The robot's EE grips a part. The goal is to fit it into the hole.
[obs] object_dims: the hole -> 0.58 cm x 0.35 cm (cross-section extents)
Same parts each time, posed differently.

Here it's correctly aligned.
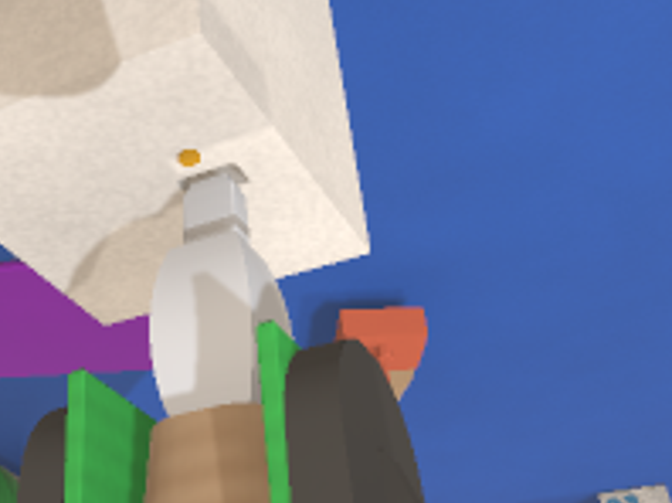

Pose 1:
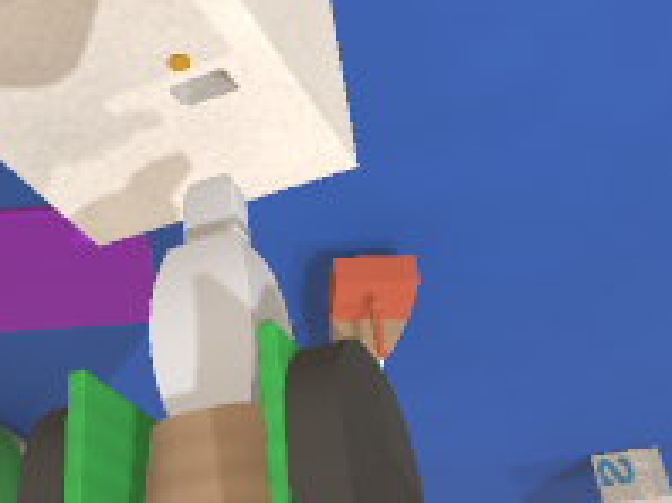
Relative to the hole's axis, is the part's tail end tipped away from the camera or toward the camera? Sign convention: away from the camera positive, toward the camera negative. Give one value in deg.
0
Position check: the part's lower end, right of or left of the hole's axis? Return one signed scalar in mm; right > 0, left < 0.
0.4
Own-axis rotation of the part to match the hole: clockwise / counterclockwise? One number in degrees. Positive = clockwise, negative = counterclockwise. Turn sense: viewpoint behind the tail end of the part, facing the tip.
0

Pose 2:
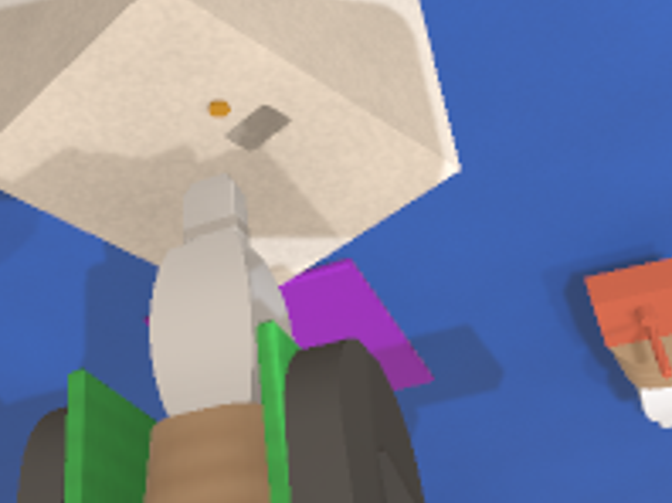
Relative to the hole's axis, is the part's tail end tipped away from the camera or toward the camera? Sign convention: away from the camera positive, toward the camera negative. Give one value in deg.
5
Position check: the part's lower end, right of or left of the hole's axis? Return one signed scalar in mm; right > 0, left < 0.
-4.3
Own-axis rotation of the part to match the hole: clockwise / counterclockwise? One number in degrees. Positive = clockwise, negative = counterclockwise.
-23

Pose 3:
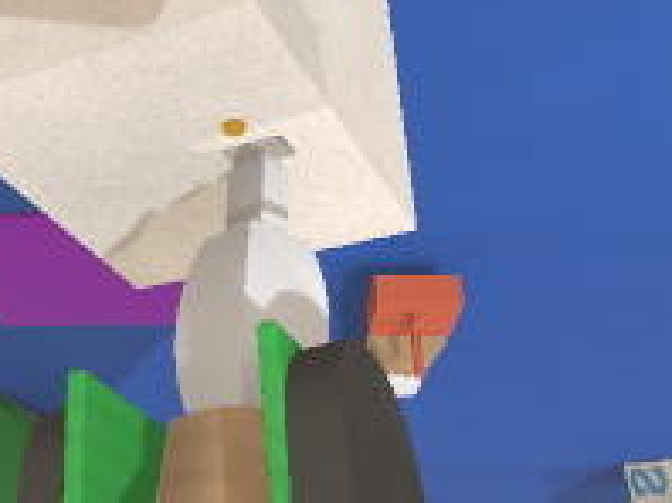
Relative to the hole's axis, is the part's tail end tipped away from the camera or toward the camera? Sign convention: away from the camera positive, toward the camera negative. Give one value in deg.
3
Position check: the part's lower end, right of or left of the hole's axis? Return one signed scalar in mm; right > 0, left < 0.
0.1
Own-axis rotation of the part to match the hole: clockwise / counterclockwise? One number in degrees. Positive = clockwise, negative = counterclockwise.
26

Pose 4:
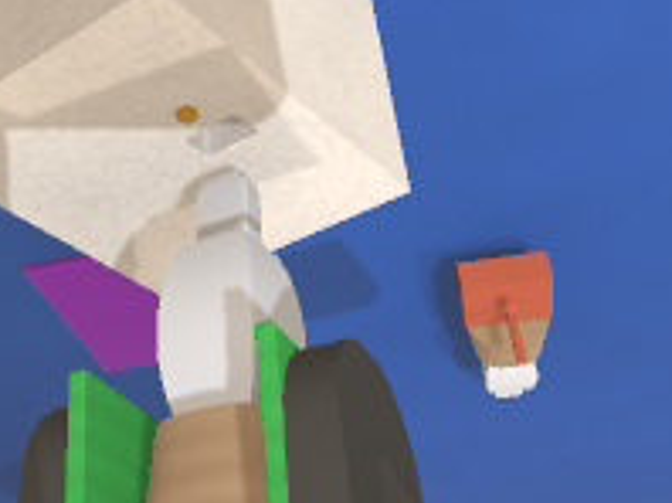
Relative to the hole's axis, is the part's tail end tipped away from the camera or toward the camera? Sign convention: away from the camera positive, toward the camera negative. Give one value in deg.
0
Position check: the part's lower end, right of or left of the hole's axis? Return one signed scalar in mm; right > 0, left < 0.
0.3
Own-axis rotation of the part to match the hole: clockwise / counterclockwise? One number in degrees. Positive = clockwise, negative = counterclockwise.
-6

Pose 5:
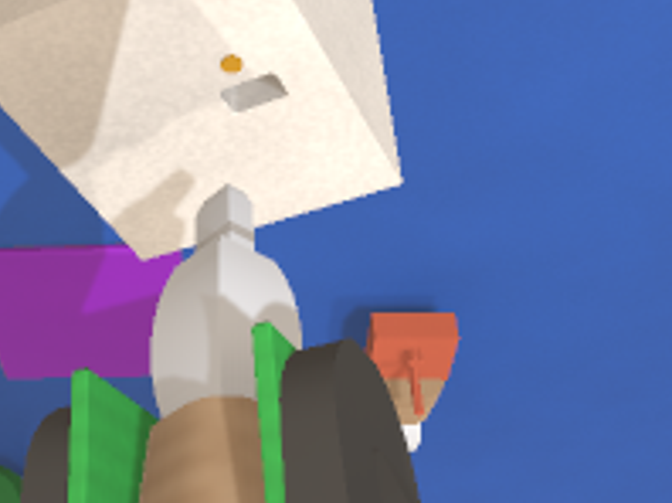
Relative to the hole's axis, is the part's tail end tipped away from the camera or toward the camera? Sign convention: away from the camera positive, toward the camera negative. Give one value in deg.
0
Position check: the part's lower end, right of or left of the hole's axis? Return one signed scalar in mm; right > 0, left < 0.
-3.1
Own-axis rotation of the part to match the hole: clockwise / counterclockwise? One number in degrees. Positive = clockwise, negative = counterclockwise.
24

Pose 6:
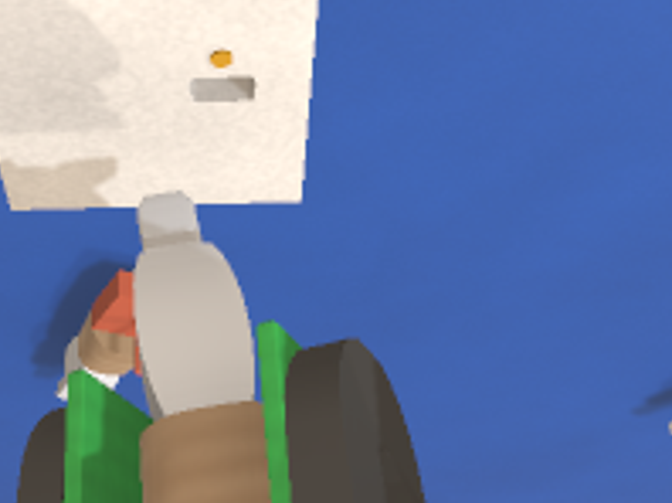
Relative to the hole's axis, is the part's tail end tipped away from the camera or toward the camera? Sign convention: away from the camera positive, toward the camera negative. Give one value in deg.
-3
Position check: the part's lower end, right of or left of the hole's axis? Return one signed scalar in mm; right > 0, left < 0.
-5.8
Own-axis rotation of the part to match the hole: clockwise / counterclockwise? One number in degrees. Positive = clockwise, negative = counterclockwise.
-1

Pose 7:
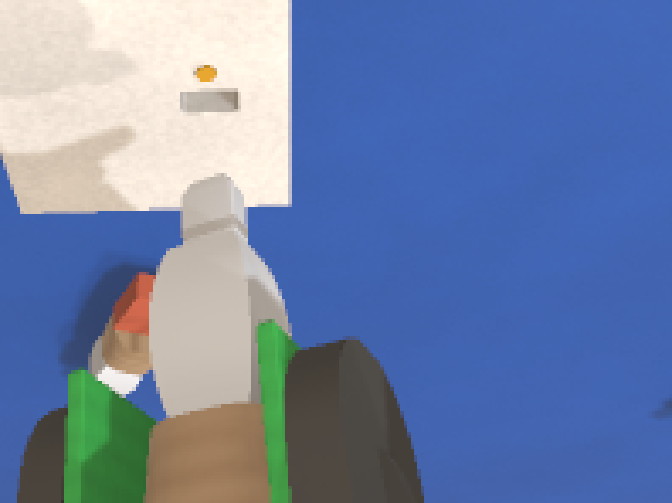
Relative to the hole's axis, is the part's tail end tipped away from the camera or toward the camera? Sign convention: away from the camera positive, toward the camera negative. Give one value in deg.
1
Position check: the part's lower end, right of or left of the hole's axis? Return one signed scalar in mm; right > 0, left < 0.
0.1
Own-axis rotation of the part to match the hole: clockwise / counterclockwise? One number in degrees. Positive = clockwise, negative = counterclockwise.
23
